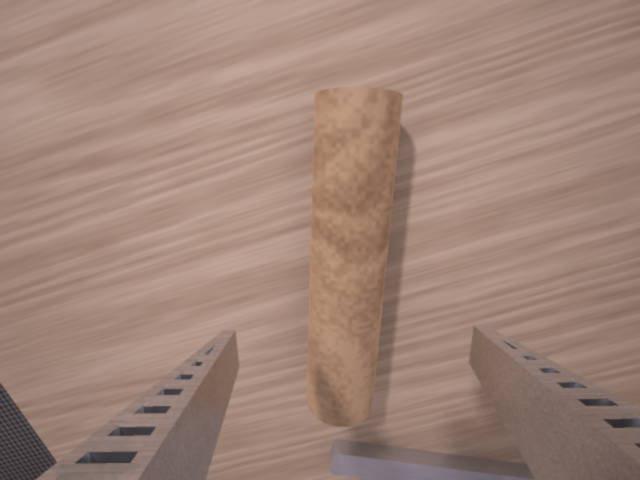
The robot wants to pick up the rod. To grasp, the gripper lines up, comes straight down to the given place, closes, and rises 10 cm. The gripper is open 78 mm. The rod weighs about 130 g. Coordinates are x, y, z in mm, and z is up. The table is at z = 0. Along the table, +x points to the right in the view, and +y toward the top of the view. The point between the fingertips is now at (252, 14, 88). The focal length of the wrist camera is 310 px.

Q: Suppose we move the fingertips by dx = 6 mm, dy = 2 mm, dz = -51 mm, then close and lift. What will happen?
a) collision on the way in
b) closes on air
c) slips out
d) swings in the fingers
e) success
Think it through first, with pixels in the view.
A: Open fingertips: (275, 282) and (434, 279)
Their height above the table: 37 mm
Way in: clear.
The fingers overlap it by 4 mm from their tips.
They meet a corner or a slope.
That's too steep for friction to hold.
Answer: c

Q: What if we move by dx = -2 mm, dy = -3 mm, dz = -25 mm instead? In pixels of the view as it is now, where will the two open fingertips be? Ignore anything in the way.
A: (249, 317) and (438, 313)

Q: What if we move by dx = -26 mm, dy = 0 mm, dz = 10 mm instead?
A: (142, 369) and (400, 365)

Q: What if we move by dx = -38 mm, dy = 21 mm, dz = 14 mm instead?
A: (79, 311) and (365, 306)

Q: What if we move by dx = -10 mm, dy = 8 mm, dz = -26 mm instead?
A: (227, 293) and (418, 289)

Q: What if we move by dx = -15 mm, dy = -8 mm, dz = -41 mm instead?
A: (228, 309) and (394, 306)

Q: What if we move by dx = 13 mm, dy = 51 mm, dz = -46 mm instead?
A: (285, 182) and (466, 178)

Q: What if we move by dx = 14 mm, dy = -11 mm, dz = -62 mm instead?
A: (295, 295) and (440, 293)

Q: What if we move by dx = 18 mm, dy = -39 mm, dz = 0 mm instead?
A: (294, 440) and (506, 437)
